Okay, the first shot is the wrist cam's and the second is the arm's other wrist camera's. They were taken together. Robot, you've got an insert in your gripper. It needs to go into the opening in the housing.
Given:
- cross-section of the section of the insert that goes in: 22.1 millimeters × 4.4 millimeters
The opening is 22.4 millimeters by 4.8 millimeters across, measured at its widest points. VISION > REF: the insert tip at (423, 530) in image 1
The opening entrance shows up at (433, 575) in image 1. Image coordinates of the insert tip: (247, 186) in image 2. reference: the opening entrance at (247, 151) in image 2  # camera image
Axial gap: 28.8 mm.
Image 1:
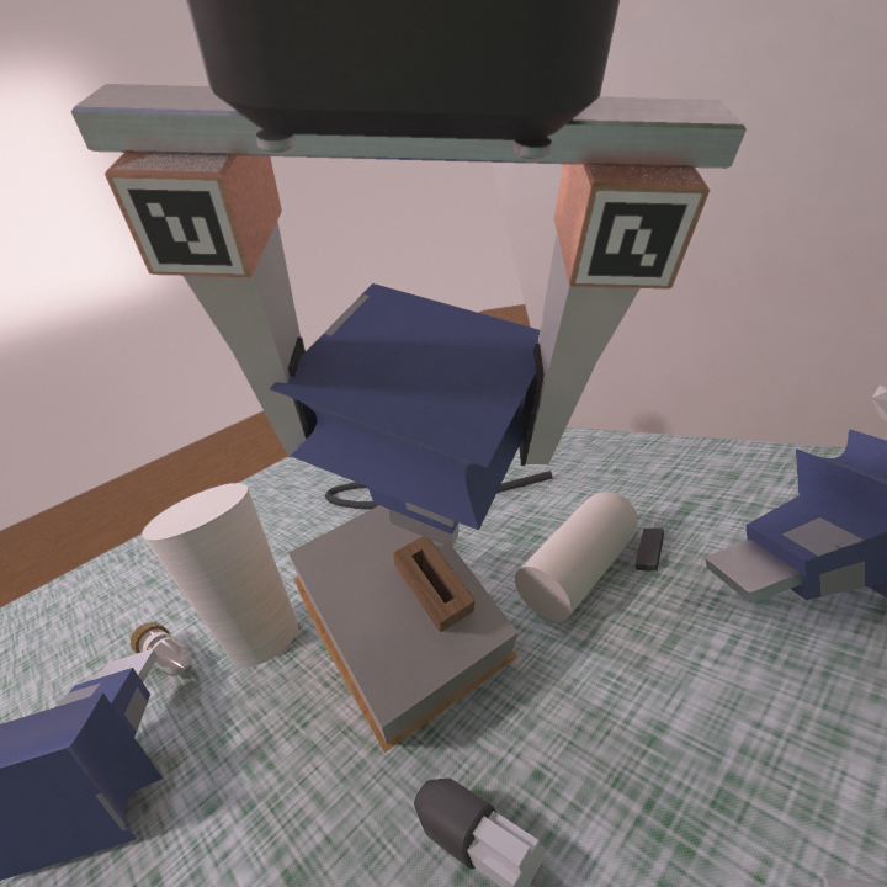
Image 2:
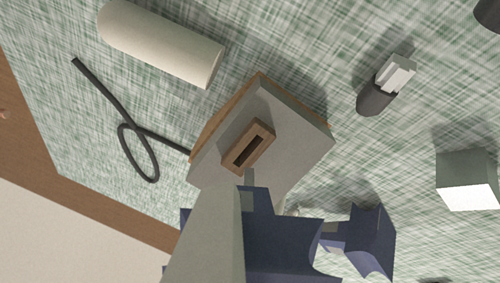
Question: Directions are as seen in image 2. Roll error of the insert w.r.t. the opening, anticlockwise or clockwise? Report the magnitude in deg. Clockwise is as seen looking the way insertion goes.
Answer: 32 degrees anticlockwise
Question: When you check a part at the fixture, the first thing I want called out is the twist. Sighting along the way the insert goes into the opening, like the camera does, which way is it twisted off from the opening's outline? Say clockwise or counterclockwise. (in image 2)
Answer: counterclockwise
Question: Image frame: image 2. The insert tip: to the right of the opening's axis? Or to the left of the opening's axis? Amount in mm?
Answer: 0 mm
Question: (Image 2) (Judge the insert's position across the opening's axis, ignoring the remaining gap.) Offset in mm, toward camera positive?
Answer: -3 mm
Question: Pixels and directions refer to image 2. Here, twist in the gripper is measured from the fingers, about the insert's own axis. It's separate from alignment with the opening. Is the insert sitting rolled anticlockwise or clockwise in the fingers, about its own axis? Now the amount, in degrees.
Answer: 23 degrees clockwise
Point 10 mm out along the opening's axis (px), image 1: (433, 562)
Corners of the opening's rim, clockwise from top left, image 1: (411, 555), (422, 549), (456, 596), (444, 603)
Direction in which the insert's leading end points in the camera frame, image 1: [-0.02, 0.65, 0.76]
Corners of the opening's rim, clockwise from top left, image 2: (256, 134), (264, 139), (239, 167), (232, 163)
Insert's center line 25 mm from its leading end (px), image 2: (246, 222)
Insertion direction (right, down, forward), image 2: [0.00, -0.45, 0.89]
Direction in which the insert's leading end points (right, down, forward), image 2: [0.00, -0.45, 0.89]
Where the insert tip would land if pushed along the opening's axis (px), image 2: (247, 156)
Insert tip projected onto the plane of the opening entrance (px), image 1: (424, 572)
